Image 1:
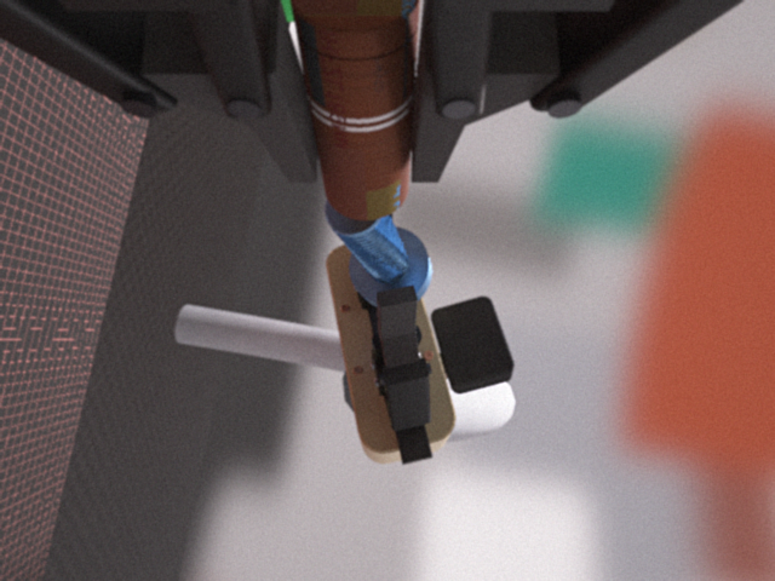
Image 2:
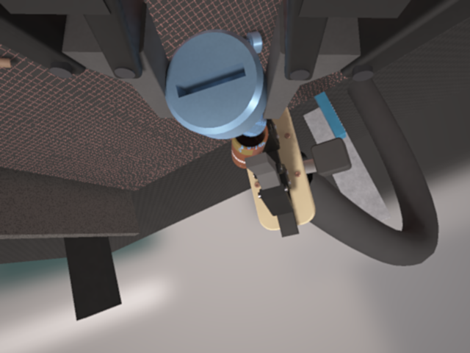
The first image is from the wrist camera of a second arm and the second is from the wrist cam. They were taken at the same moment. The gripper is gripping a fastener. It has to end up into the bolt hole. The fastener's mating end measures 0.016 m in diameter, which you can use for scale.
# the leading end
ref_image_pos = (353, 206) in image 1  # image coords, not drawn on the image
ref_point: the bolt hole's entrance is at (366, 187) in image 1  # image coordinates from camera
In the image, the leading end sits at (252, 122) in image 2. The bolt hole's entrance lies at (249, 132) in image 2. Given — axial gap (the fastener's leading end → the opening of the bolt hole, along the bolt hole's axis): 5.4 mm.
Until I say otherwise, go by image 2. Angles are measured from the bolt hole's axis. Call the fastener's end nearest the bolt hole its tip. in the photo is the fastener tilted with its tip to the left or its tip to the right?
right

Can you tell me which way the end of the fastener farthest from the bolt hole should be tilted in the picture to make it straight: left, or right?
Right

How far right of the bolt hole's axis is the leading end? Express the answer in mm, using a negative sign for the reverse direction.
0.2
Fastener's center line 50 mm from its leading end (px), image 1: (385, 259)
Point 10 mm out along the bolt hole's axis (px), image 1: (368, 212)
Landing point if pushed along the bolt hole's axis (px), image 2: (251, 125)
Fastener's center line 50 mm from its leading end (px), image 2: (229, 99)

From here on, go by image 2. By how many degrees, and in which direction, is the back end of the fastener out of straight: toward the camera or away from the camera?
15°, toward the camera
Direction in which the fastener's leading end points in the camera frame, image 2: [0.22, -0.02, 0.97]
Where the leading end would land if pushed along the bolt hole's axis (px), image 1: (352, 192)

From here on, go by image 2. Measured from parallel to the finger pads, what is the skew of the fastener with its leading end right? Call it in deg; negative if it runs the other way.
13

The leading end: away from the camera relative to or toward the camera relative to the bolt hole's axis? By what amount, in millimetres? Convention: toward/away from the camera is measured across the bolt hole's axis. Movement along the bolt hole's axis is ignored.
Away, 3.9 mm

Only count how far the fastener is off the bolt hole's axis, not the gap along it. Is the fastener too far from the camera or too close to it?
Too far from the camera, by 3.9 mm.
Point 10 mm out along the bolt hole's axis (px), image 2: (251, 125)

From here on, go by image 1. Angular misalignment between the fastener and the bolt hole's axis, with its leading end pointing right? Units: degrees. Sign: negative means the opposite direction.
-10

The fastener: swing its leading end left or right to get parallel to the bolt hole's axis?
Right

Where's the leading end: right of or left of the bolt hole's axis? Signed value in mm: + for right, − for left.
-3.7
